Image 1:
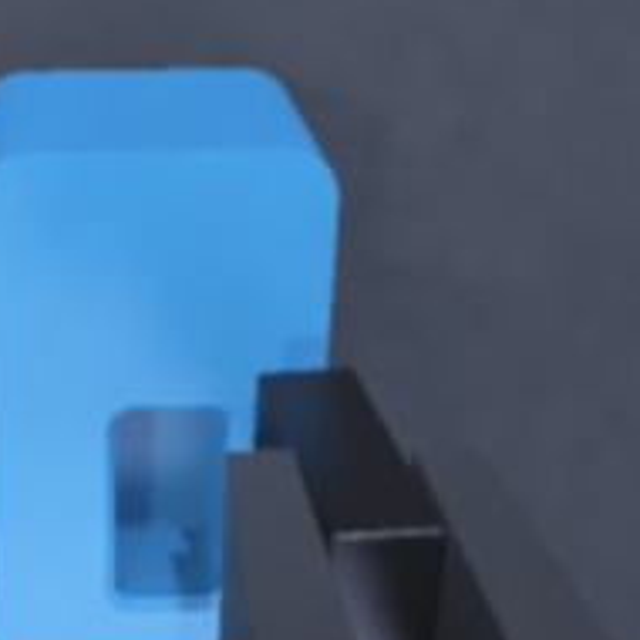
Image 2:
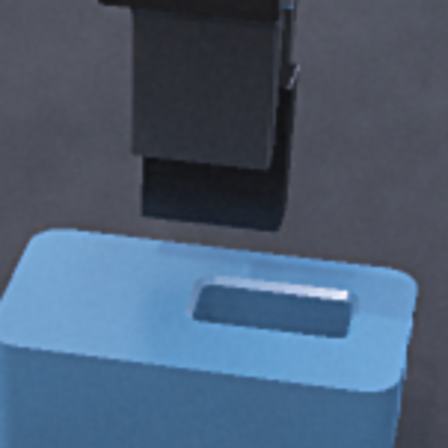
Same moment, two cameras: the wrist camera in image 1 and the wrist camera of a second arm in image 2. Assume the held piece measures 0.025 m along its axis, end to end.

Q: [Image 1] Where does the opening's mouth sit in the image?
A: x=171, y=511
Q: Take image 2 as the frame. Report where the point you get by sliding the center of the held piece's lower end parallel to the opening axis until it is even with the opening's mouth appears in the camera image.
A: x=211, y=260
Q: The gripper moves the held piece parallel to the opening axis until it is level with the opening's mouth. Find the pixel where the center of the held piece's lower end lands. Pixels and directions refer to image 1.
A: x=281, y=414
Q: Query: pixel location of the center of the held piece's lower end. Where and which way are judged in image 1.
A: x=299, y=466
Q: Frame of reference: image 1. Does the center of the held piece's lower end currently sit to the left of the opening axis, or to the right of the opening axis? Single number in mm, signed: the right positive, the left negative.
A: 15
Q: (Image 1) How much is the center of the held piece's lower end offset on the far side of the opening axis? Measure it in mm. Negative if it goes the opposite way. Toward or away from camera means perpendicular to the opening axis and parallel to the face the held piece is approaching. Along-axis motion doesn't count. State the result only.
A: -9
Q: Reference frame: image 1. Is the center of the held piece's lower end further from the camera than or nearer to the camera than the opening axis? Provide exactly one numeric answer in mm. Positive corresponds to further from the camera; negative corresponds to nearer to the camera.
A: -9
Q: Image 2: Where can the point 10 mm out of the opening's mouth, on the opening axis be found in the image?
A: x=278, y=252
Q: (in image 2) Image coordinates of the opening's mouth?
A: x=273, y=306
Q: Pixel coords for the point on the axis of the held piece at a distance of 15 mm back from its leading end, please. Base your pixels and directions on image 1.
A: x=343, y=566
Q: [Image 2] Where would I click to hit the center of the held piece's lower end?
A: x=213, y=212
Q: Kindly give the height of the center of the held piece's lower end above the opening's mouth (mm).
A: 9 mm
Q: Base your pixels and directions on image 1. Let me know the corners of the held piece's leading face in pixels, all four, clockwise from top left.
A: x=255, y=370, x=355, y=365, x=340, y=556, x=245, y=562
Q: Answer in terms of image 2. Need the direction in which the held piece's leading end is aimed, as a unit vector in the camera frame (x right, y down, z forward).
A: [-0.02, 0.77, 0.64]
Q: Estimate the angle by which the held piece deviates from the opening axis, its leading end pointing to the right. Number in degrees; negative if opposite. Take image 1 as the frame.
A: -3
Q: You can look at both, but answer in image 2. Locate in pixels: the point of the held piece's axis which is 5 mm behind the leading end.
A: x=215, y=184
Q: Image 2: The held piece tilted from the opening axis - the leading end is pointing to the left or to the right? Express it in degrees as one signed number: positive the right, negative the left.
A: 0
